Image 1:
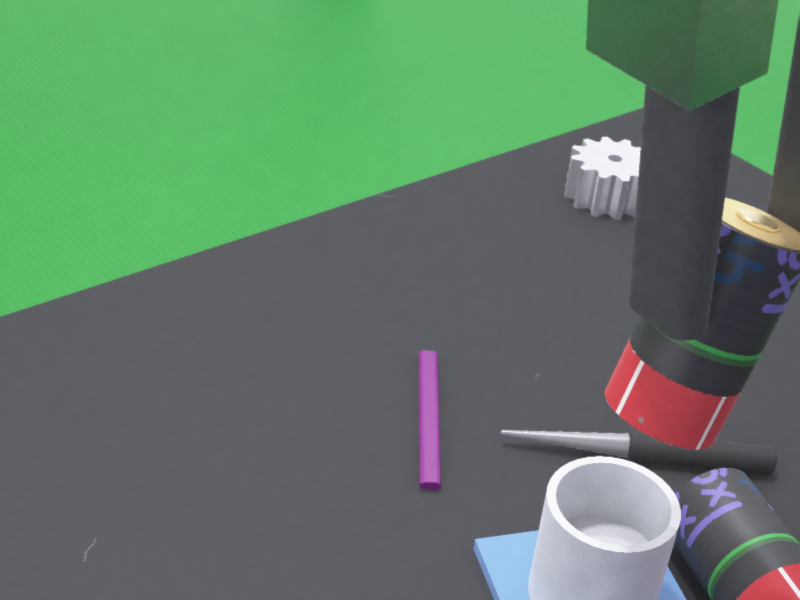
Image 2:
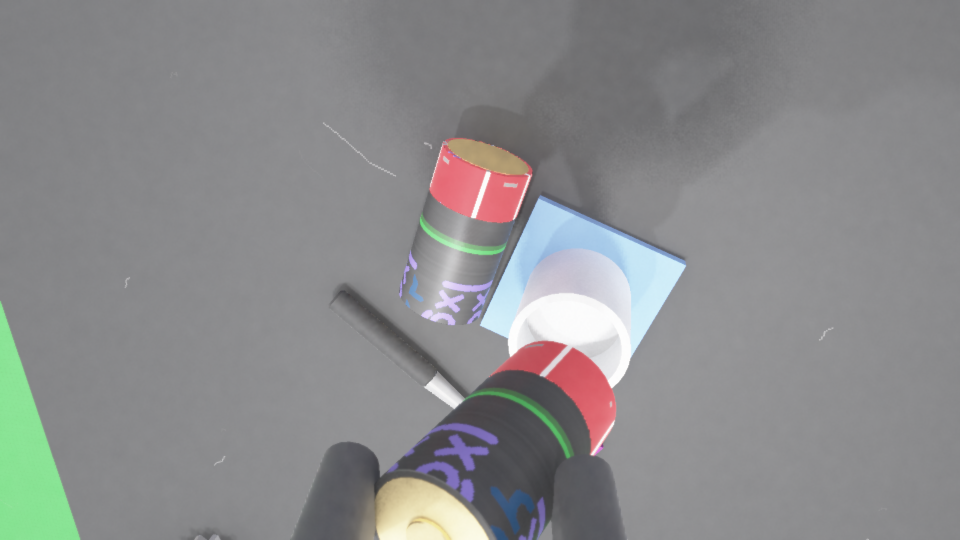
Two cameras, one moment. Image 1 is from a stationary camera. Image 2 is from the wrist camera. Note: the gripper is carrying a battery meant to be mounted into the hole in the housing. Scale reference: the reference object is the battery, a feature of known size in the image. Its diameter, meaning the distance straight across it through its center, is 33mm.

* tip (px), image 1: [659, 415]
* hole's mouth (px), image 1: [613, 502]
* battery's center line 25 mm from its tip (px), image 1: [697, 339]
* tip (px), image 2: [558, 395]
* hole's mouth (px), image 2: [568, 348]
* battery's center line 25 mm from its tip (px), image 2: [515, 444]
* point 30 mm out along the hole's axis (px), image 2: [559, 398]
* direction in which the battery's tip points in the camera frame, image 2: [0.51, -0.33, 0.79]
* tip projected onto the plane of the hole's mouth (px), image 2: [570, 326]
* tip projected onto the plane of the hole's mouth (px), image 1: [632, 520]
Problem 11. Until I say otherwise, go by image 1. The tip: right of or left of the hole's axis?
right
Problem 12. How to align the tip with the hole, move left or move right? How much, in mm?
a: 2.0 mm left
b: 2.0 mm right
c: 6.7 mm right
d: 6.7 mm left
d
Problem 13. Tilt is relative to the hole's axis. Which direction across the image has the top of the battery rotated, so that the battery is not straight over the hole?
Right
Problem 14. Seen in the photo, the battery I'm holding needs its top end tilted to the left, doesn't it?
Yes
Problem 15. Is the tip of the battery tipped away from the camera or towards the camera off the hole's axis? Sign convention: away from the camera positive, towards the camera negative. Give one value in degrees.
-15.1
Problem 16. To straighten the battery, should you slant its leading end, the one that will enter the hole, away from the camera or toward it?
away
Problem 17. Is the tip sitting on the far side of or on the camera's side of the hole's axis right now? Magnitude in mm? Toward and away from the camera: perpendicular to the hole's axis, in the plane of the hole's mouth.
5.3 mm to the camera's side
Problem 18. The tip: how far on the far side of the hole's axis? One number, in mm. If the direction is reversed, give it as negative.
-5.3
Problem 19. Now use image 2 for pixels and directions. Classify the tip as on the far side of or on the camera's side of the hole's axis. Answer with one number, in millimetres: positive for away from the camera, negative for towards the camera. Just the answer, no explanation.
-8.5
